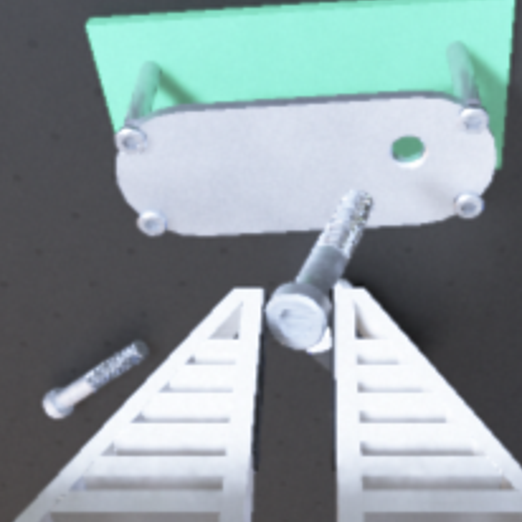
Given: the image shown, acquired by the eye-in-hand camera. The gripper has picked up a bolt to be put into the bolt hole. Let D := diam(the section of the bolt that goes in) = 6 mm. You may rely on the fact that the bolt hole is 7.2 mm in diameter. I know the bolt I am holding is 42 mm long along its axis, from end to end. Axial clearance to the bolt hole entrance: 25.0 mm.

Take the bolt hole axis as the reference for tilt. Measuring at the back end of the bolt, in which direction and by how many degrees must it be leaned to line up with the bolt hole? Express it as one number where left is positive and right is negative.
-12.7°

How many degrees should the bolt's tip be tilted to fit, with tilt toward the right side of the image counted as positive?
-12.7°

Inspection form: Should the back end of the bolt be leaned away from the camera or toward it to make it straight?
The back end should be leaned 16.5° away from the camera.

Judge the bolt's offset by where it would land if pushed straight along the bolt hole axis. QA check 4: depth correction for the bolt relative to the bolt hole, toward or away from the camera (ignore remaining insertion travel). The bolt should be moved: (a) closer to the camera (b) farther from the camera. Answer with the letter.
b

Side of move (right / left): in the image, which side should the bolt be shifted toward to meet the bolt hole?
Right

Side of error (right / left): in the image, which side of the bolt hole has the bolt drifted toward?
Left

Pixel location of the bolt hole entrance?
[408, 151]

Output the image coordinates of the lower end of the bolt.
[358, 203]

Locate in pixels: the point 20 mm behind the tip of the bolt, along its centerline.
[332, 253]

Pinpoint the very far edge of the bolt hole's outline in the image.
[409, 165]

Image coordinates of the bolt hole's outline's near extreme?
[407, 137]

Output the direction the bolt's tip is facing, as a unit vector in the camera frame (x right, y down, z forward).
[0.25, -0.44, 0.86]

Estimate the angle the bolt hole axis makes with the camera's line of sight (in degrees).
36.4

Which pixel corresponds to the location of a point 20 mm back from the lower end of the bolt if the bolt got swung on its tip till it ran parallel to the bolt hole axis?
[362, 280]

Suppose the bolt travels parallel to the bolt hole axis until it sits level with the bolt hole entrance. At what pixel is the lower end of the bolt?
[354, 125]
